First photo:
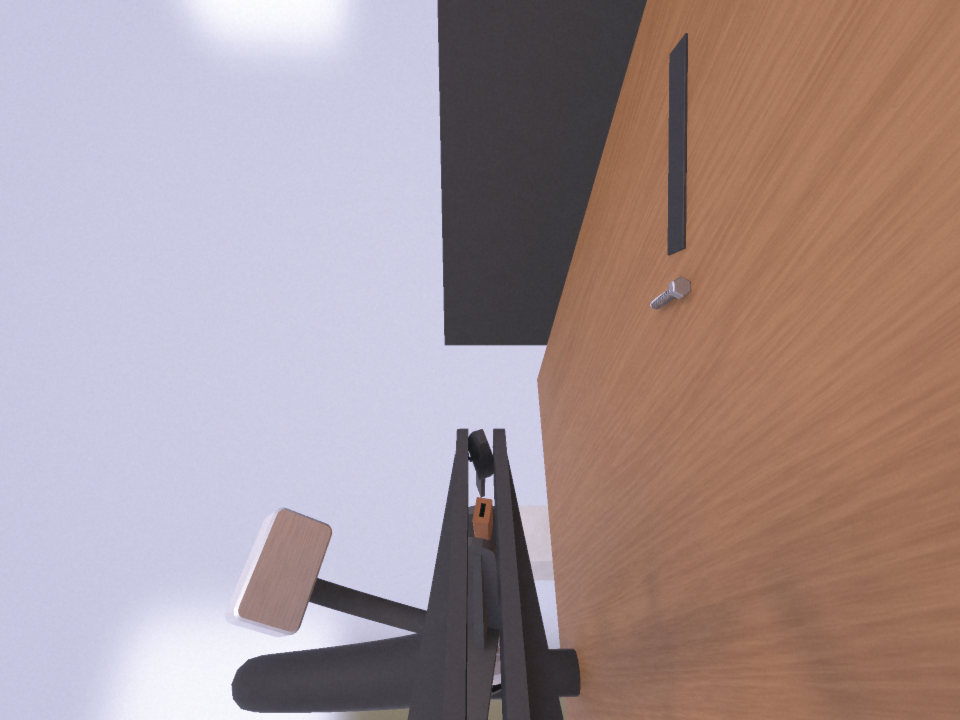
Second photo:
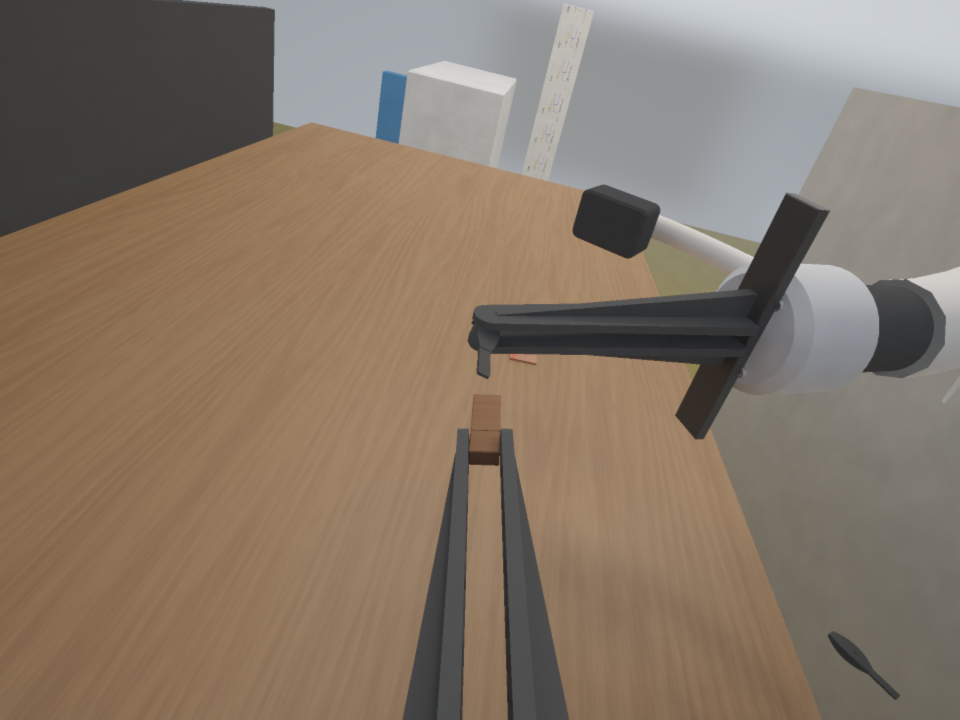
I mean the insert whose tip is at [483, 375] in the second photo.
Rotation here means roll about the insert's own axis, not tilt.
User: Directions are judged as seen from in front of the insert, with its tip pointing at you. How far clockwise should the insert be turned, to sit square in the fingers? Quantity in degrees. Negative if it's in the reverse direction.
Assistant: -18.5
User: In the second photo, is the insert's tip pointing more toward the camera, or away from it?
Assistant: toward
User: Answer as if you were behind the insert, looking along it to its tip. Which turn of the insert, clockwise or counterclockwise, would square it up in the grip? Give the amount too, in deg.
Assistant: clockwise, 18.5°
